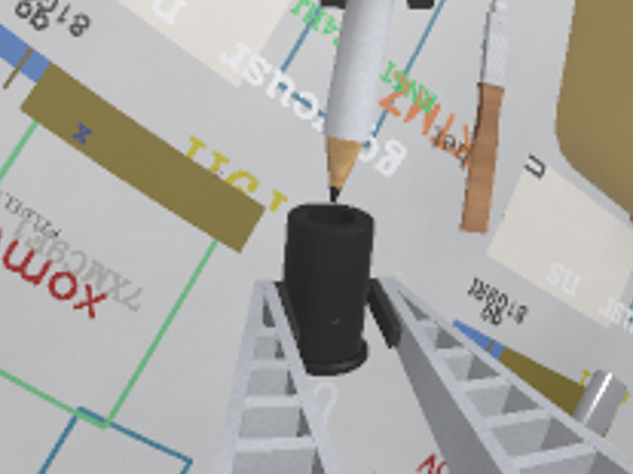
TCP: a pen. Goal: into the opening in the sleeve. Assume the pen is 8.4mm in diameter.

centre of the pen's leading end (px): (332, 201)
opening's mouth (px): (331, 216)
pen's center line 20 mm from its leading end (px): (353, 91)
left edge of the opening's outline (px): (305, 213)
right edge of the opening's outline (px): (357, 218)
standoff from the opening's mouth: 4 mm
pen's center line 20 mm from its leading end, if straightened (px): (342, 91)
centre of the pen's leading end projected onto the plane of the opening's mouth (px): (330, 224)
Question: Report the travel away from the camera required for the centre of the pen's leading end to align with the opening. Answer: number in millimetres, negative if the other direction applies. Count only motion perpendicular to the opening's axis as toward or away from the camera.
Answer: 4
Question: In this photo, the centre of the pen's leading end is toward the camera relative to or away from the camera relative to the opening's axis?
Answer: toward
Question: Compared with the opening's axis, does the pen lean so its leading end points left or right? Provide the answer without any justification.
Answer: left
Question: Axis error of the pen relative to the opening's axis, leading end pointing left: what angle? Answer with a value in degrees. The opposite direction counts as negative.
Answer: 5
